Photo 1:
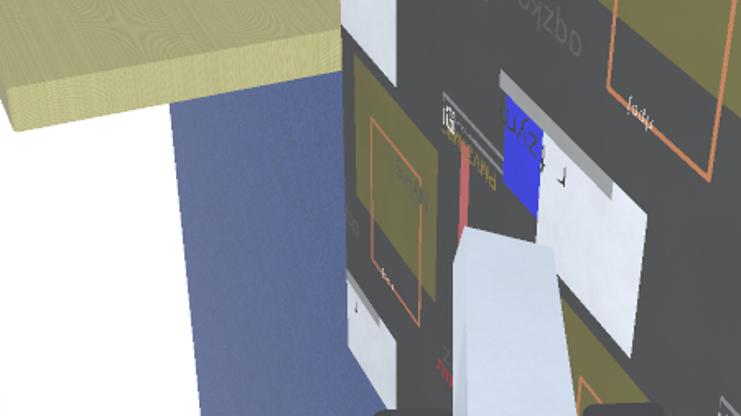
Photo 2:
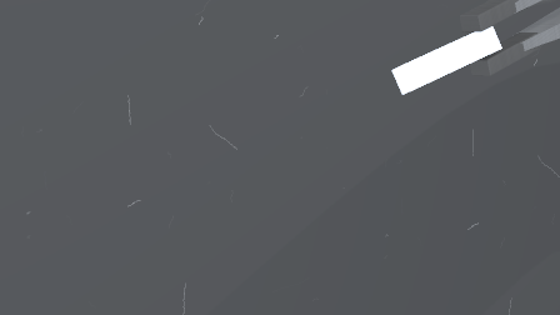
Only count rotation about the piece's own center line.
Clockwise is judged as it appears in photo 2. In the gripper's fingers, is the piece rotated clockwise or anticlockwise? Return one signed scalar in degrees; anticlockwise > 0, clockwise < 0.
18
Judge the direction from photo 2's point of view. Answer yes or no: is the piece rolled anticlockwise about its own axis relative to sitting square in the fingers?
Yes
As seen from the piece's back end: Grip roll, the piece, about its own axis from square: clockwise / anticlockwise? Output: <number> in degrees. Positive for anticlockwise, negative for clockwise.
-18
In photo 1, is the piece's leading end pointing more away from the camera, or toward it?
Away
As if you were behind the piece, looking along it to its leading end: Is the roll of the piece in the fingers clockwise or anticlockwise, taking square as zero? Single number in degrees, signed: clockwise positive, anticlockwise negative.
18
